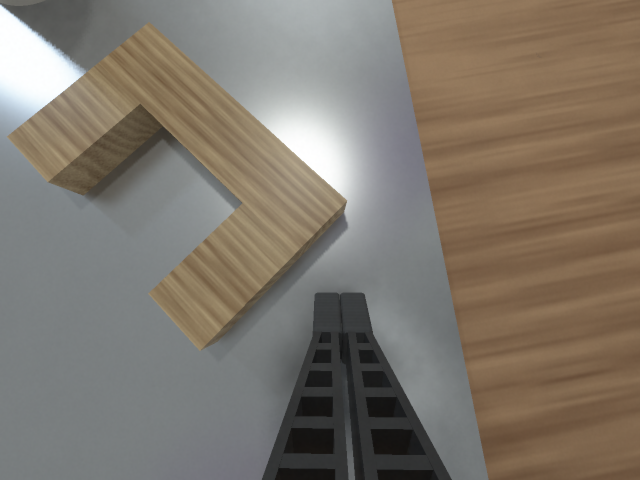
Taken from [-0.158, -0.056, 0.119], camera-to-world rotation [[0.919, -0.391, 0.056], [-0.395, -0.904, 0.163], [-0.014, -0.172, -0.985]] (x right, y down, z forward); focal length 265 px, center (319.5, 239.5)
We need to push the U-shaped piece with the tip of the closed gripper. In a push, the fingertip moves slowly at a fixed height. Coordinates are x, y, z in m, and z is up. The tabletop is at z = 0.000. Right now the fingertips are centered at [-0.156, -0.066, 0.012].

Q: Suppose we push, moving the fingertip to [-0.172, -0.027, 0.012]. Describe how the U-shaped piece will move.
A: It slides along with almost no turn.

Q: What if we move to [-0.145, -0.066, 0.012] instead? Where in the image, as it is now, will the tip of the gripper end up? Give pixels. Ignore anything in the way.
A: [363, 297]
